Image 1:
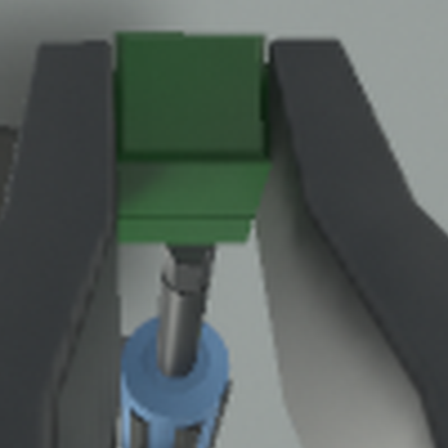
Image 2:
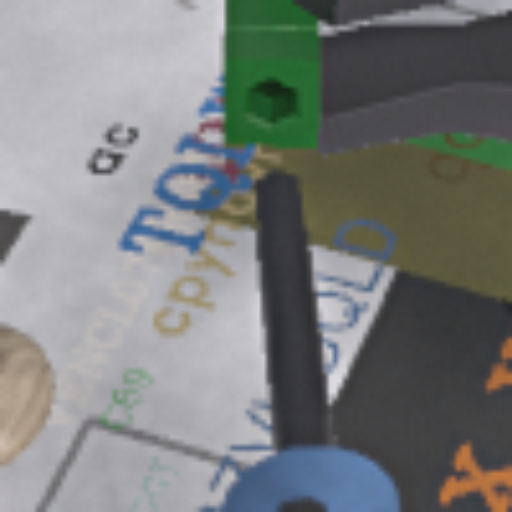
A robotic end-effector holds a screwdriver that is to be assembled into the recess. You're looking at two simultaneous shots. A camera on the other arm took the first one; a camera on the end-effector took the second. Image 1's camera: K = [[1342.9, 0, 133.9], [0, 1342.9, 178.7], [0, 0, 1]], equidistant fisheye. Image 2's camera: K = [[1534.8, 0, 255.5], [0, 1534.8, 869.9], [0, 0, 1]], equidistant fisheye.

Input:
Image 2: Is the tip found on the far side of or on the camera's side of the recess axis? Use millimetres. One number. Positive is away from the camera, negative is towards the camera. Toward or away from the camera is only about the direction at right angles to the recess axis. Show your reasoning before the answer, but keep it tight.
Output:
Image 2: tip at (277, 187), recess at (271, 104)
Image 1: tip at (190, 242), recess at (180, 187)
Let g be the gap along the axis, d the offset away from image 2's camera, and s the offset to the right in image 2
s ≈ 0.9 mm
In image 2 it looks 9.8 mm out along the axis: 0.51 g + 0.86 d = 9.8
In image 1 it looks 1.8 mm across the axis (right is positive): 0.99 d + 0.13 s = 1.8
Solving: g = 16.3 mm, d = 1.7 mm
So: 1.7
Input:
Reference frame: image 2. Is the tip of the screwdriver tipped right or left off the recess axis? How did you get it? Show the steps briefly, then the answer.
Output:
Tip at (277, 187)
50 mm back along its center line: (308, 491)
If it were straight, that would be at (272, 490)
The difference has a component of 36.1 px right
At about 10.98 px/mm, that's 36.1 / 10.98 = 3.3 mm
Its tail end leans asin(3.3 / 50) = 4° that way, so its tip points left
So: Left
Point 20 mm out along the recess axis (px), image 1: (173, 244)
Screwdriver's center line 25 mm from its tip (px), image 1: (182, 309)
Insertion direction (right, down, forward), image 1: [0.01, -0.33, -0.95]
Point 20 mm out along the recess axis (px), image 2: (269, 192)
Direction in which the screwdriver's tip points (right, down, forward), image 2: [-0.05, -0.86, 0.51]
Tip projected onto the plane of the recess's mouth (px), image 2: (278, 115)
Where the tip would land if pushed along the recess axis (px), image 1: (198, 195)
